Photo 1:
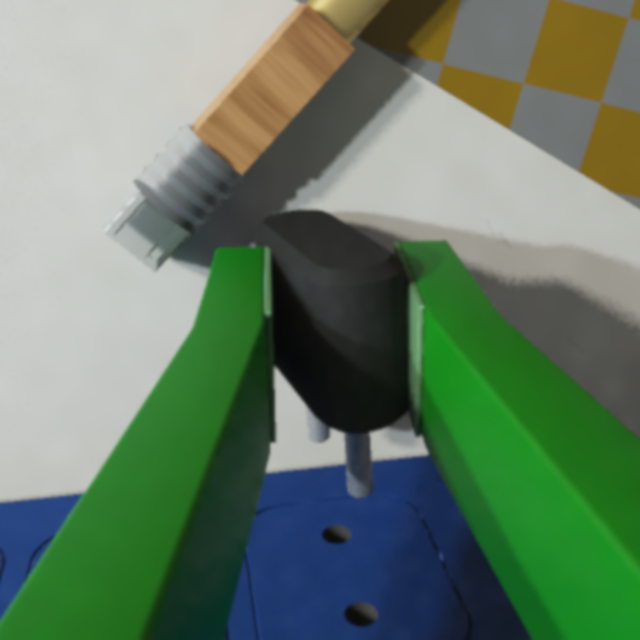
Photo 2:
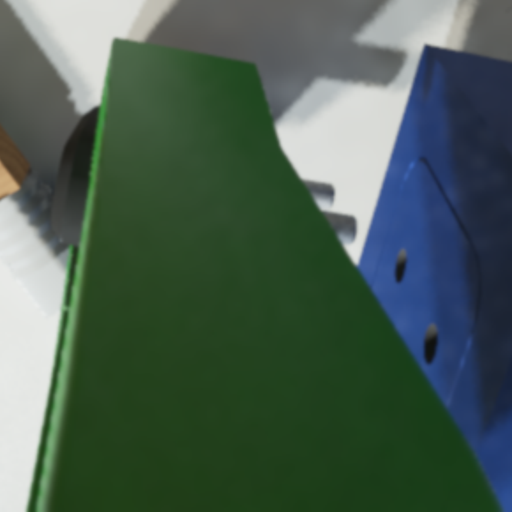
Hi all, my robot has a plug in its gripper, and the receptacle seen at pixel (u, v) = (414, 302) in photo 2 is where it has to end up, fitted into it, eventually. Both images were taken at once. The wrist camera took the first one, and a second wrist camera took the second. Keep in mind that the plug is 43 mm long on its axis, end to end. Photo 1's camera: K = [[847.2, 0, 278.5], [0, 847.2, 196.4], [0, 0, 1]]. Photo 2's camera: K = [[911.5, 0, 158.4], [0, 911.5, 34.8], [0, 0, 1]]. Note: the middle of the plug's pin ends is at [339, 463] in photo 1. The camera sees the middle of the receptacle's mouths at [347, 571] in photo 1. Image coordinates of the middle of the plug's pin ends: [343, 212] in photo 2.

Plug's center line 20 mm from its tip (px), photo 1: [331, 362]
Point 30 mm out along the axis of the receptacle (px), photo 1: [343, 403]
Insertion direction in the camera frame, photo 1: [0.04, 0.97, 0.25]
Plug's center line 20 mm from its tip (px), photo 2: [215, 190]
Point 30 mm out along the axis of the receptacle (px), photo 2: [199, 256]
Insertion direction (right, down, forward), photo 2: [0.98, 0.21, 0.00]
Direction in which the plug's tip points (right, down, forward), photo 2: [0.99, 0.17, -0.01]
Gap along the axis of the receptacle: 8 mm
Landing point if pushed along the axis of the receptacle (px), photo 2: [393, 223]
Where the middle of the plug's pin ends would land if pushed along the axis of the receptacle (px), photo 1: [340, 502]
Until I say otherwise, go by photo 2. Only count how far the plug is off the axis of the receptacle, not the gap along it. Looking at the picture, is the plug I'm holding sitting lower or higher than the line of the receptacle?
higher
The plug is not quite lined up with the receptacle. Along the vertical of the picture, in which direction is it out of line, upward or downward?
Upward
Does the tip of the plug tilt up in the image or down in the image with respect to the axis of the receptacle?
Up
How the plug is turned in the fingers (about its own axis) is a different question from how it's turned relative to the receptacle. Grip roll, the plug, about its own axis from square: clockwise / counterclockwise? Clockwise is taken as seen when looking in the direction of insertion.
Counterclockwise
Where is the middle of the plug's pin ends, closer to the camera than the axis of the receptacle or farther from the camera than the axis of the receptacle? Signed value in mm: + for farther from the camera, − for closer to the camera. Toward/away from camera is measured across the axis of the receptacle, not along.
+15
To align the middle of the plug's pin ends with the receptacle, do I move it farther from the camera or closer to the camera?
Closer
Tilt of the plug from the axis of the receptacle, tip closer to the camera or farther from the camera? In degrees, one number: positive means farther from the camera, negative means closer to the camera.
-1
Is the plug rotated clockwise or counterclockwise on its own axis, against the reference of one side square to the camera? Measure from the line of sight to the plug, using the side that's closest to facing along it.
Clockwise
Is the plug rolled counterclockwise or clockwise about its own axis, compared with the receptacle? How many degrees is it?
12 deg counterclockwise
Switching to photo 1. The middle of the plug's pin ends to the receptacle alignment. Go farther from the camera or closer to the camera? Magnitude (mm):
18 mm closer
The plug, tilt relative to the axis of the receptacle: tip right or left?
Right
